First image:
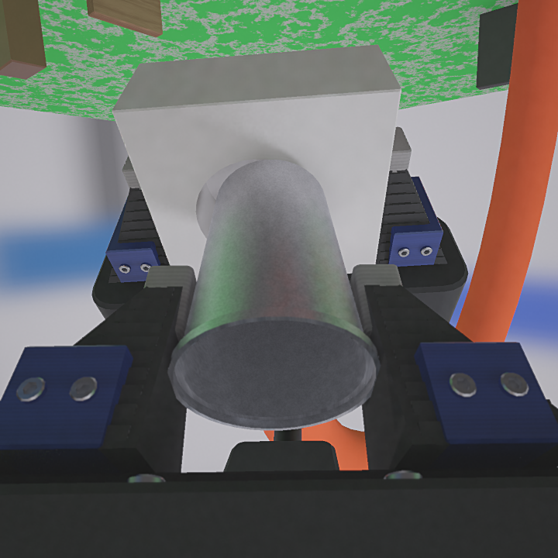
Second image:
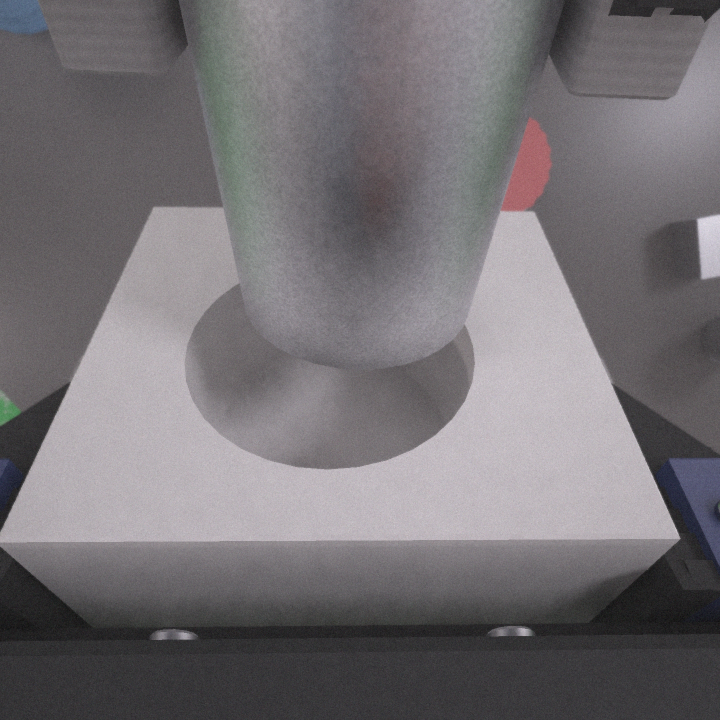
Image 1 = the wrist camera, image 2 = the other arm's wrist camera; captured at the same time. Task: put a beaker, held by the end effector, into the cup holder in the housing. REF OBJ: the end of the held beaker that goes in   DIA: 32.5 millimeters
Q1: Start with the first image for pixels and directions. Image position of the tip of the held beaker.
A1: [271, 209]
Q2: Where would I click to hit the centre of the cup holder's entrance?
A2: [261, 216]
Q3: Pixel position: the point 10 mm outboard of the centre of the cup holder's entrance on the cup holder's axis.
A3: [260, 238]
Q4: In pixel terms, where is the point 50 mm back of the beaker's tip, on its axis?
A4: [274, 350]
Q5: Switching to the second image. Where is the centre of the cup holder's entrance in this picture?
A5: [331, 344]
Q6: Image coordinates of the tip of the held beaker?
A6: [357, 289]
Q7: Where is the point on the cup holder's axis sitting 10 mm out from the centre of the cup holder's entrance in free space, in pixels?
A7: [330, 290]
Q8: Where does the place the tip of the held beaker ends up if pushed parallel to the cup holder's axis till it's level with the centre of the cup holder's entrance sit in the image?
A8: [356, 314]
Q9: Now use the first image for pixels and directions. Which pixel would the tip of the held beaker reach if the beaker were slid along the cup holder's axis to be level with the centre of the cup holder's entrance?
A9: [271, 199]
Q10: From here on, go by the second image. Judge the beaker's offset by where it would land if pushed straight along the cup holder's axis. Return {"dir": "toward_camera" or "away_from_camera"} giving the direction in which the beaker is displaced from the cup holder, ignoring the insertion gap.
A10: {"dir": "away_from_camera"}
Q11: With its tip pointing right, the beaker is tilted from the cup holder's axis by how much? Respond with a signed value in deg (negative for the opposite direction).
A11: -1
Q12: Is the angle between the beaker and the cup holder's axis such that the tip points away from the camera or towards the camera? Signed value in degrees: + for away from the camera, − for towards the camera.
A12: -2
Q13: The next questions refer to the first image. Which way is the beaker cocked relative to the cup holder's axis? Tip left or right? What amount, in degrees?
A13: left, 1 degree
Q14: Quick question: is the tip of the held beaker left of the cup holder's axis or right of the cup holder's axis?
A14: right
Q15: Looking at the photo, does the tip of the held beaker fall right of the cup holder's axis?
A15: yes
